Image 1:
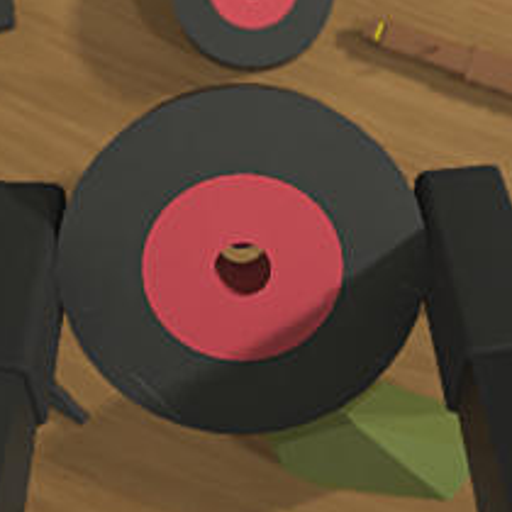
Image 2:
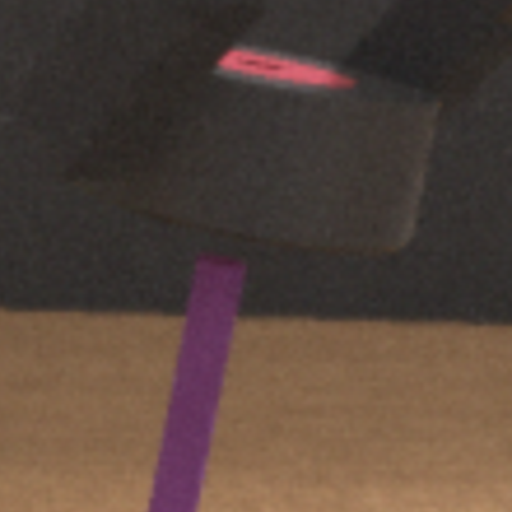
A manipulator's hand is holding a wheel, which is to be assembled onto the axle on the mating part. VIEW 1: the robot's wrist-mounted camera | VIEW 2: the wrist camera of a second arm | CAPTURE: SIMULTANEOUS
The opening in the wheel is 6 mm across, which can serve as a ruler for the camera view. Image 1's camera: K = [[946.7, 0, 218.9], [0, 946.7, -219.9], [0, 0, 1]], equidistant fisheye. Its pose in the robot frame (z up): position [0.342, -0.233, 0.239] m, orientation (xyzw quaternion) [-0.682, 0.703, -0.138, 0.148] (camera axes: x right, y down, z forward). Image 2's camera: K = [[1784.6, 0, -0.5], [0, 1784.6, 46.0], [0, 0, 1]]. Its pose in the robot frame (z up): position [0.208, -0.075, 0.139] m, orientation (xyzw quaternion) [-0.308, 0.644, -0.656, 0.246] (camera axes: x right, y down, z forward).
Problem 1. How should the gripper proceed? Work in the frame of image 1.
It's lined up and straight, so guide it straight on.
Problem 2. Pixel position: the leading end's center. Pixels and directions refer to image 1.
[241, 238]
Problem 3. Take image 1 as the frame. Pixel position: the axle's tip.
[241, 228]
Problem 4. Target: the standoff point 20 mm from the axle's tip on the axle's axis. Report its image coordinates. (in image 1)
[242, 264]
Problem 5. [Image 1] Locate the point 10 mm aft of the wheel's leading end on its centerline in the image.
[242, 256]
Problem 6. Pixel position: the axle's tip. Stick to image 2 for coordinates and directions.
[222, 260]
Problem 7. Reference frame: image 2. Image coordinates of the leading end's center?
[233, 205]
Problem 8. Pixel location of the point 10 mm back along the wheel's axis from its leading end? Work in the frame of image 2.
[250, 118]
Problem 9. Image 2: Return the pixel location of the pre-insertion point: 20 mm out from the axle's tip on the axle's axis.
[256, 87]
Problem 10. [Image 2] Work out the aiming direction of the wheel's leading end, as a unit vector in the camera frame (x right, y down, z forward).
[-0.18, 0.98, 0.11]
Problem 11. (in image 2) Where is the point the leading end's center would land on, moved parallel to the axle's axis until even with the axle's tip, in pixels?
[222, 260]
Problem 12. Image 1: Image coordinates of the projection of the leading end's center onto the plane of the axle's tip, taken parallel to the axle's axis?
[241, 228]
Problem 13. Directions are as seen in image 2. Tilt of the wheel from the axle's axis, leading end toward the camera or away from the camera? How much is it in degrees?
0°
